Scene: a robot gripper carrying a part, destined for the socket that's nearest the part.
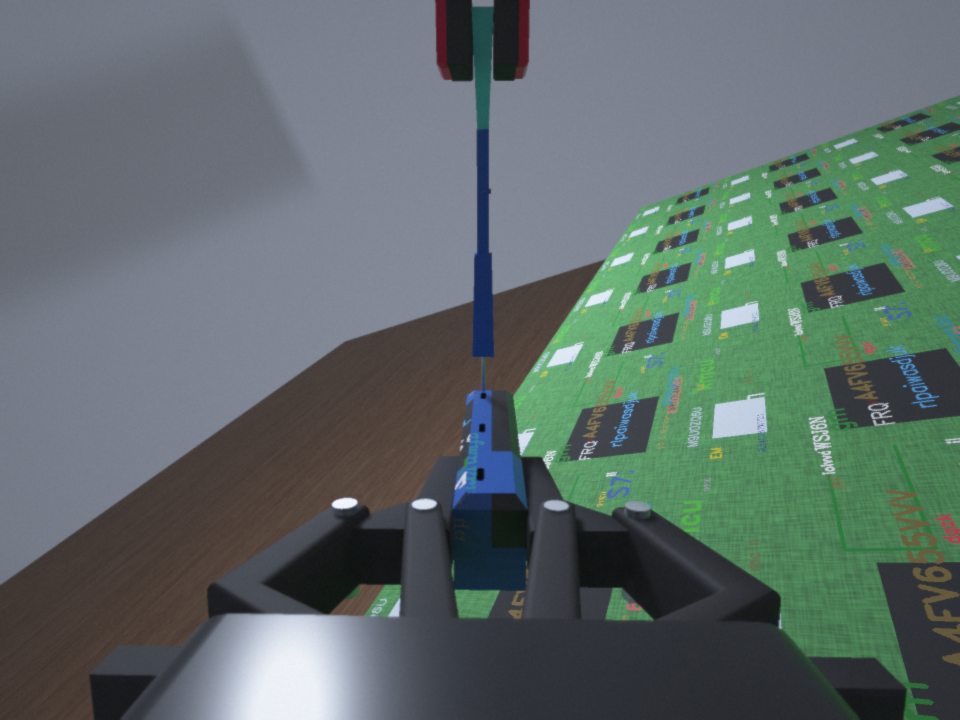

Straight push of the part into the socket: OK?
Yes. It's lined up and straight, so slide it straight in.
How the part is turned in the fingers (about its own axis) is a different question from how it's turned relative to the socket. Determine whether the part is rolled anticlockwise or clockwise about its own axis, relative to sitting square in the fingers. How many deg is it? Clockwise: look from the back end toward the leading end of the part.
0°
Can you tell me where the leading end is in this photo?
(483, 389)
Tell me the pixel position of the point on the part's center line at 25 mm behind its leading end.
(483, 308)
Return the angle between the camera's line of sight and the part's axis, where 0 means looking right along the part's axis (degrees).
72
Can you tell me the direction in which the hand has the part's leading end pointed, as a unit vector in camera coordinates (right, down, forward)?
[0.01, 0.97, 0.24]
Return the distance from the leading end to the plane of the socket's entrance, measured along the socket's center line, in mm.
2
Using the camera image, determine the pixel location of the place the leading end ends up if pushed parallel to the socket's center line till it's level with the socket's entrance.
(483, 395)
